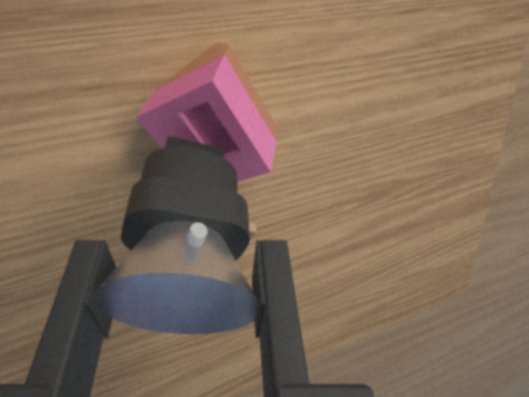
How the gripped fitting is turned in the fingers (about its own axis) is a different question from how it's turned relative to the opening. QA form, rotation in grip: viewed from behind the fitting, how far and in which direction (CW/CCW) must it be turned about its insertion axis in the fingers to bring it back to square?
17° CCW

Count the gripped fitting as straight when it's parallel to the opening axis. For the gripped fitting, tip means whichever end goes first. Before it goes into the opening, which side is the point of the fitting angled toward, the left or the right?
It's angled toward the left.

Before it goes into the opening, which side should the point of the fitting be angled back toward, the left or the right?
It should be angled back toward the right.

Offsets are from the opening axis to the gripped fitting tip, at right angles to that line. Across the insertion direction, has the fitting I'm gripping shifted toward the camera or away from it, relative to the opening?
It has shifted away from the camera.

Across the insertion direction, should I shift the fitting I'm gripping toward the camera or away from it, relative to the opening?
I should shift it toward the camera.

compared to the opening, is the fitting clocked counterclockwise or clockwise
counterclockwise

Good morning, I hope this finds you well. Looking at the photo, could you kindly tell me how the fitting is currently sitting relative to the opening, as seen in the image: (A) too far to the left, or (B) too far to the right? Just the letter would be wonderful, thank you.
A
